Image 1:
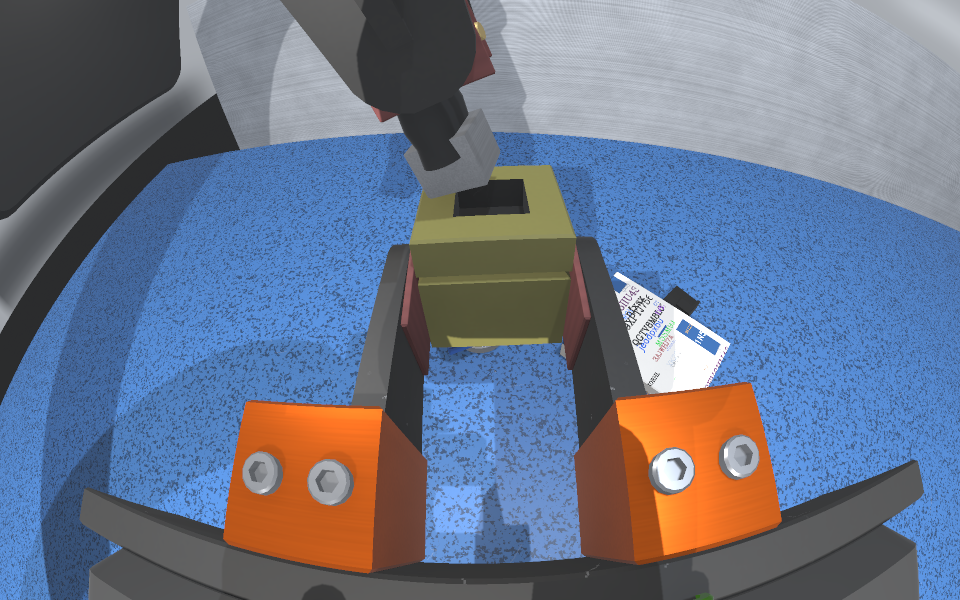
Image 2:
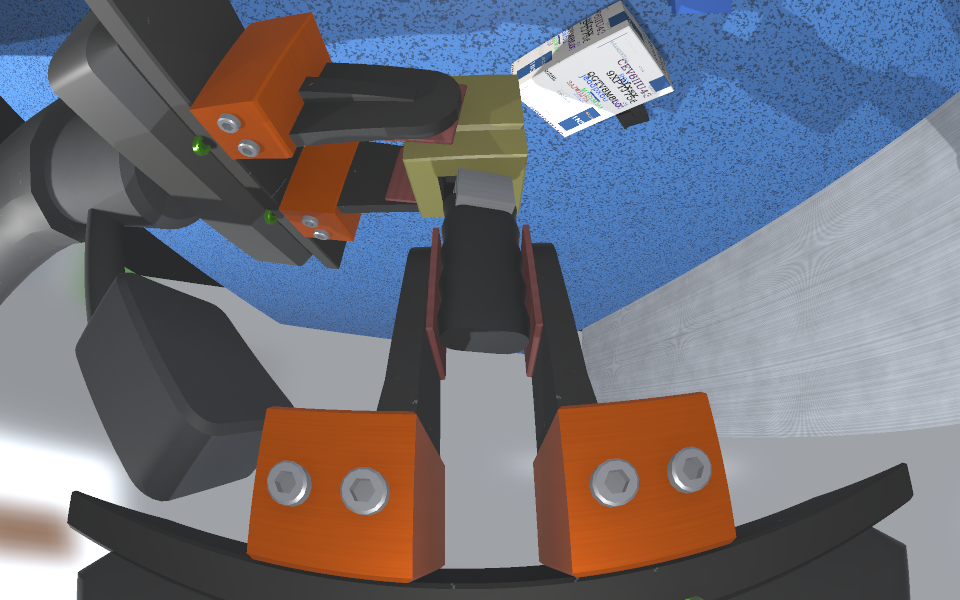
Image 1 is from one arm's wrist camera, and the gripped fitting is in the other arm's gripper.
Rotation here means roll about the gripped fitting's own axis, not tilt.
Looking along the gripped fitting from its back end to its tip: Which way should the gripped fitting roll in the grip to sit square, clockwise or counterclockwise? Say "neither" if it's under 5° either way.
counterclockwise
